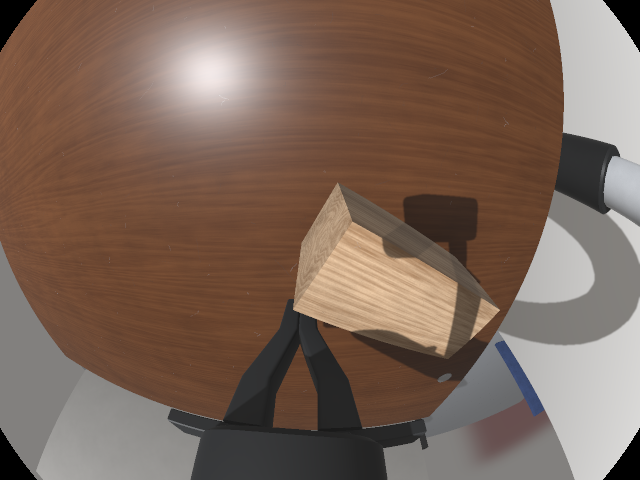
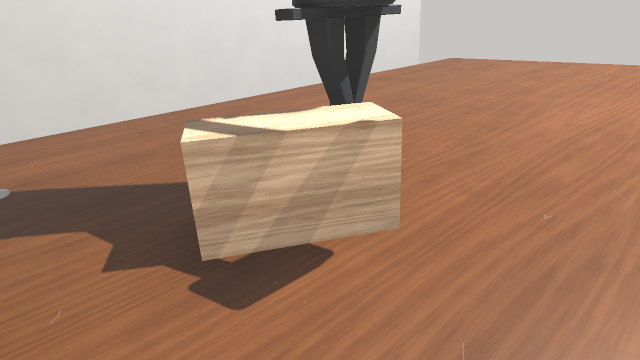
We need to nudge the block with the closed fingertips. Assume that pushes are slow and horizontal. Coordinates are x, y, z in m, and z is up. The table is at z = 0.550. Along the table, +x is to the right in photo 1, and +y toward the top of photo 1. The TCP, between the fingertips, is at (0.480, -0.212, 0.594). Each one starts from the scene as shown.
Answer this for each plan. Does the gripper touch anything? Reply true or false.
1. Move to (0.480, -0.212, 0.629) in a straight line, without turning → false
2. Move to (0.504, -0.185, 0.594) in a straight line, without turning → true
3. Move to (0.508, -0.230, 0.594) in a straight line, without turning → false
